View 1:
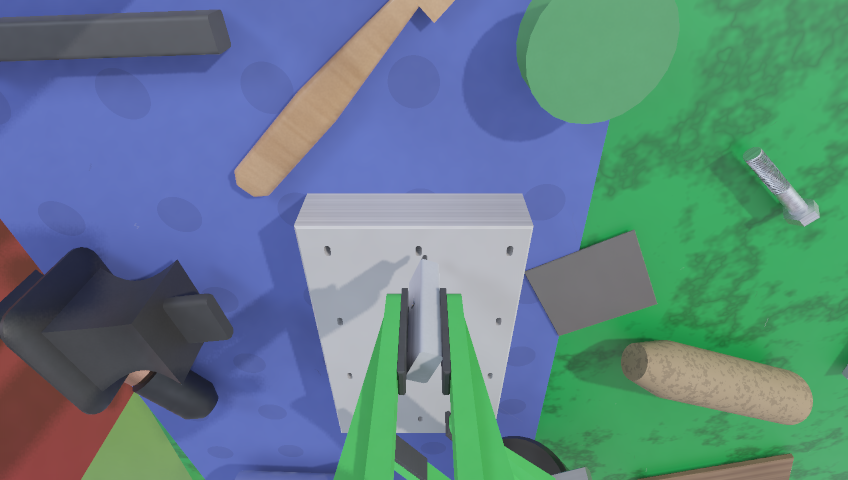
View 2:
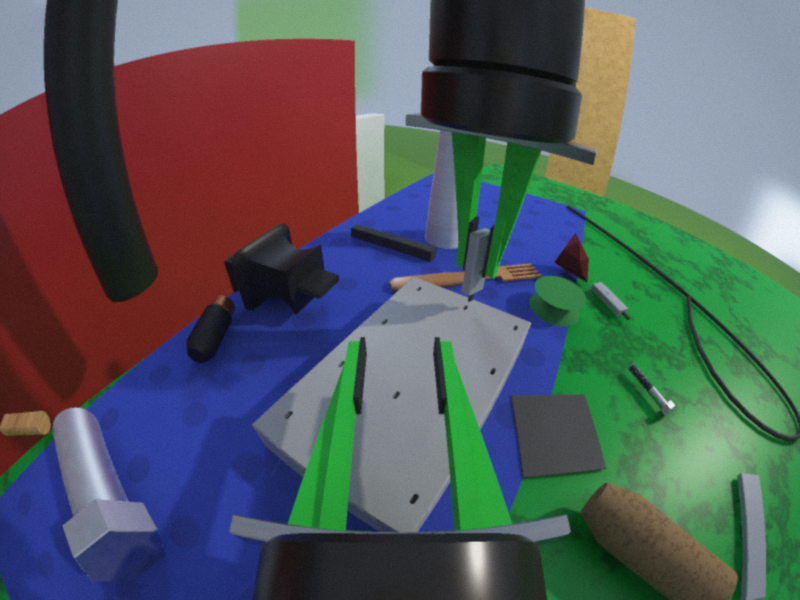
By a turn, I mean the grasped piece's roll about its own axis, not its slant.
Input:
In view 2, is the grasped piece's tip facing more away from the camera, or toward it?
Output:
away
